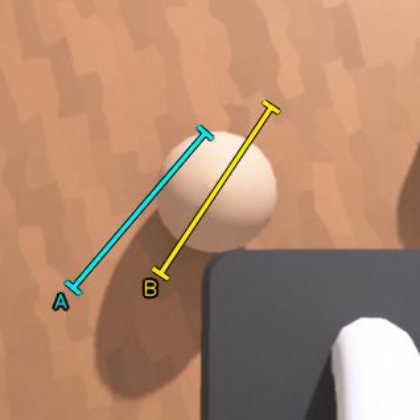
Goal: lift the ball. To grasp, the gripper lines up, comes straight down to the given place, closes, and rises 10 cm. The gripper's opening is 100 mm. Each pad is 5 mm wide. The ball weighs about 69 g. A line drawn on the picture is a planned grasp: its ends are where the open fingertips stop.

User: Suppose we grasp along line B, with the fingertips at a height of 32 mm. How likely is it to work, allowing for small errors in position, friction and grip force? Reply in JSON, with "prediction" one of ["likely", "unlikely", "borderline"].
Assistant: {"prediction": "likely"}
